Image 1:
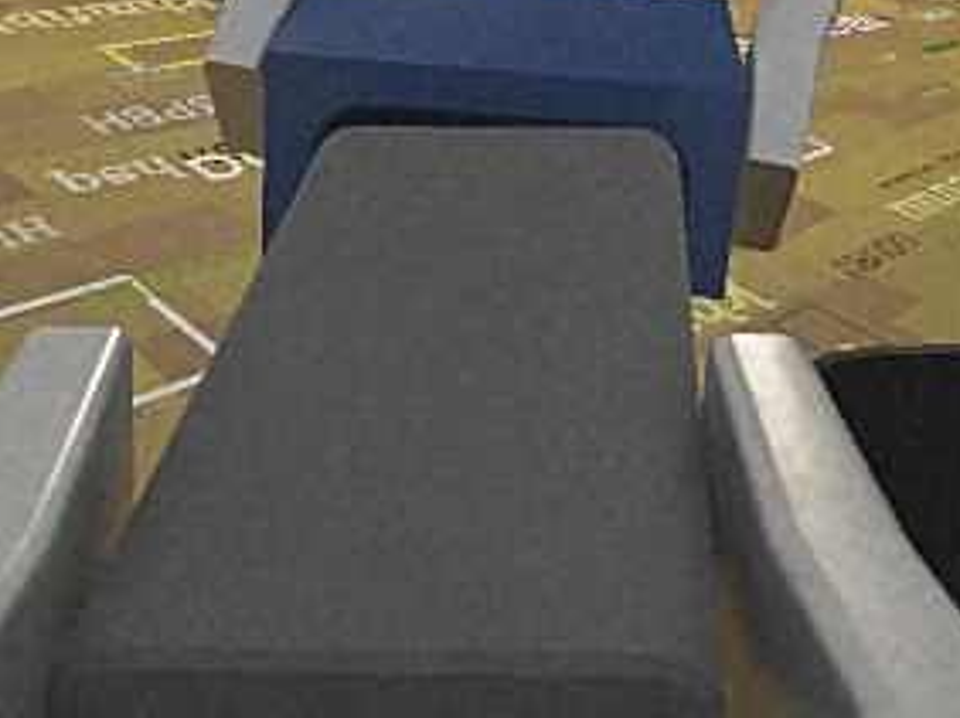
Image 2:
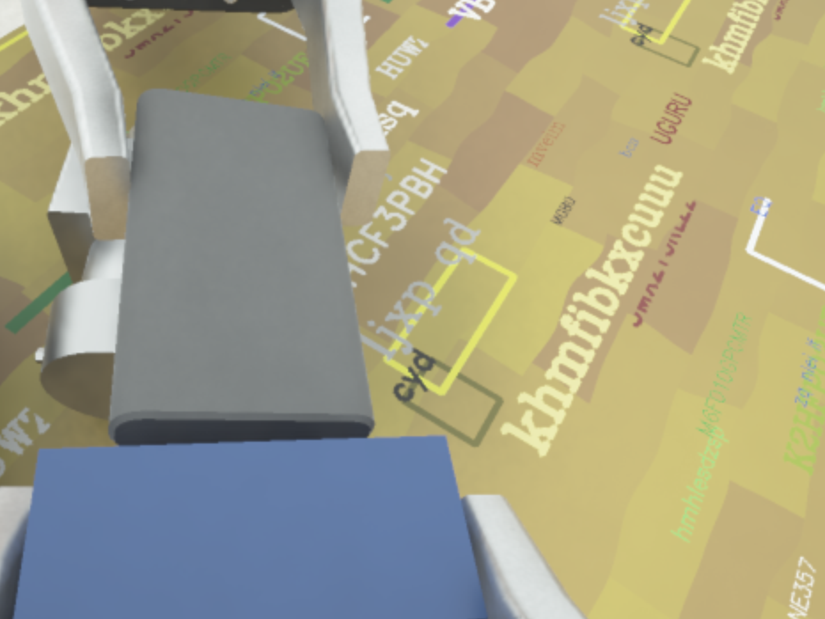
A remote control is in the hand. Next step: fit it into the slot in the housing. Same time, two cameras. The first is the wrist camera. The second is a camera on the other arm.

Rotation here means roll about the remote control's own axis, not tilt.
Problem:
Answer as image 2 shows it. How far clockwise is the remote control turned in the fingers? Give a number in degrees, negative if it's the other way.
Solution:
4.7

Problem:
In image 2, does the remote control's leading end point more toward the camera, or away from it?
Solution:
toward
